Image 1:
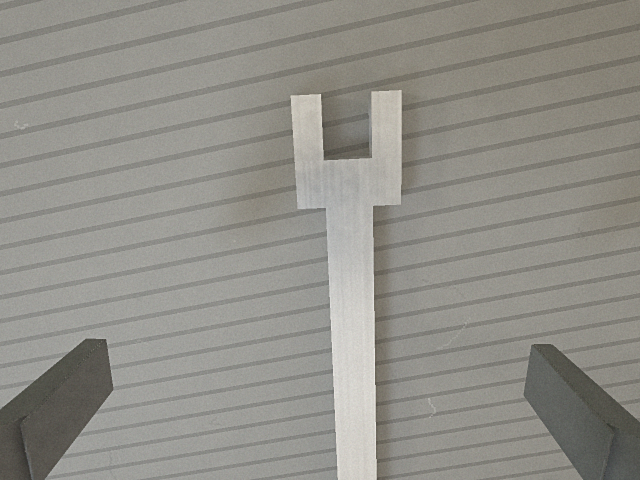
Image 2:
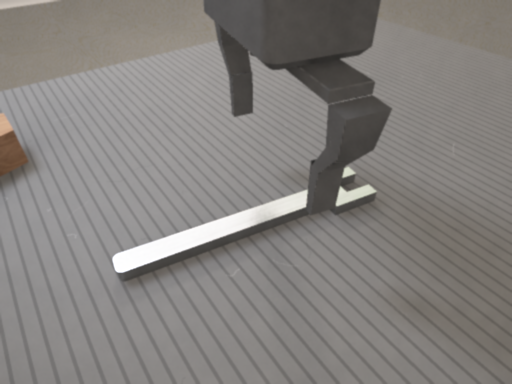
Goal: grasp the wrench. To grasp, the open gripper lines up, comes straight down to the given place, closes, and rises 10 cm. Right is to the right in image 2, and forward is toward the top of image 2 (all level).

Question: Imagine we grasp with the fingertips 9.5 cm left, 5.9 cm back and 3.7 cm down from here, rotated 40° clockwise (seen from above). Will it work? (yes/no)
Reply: no
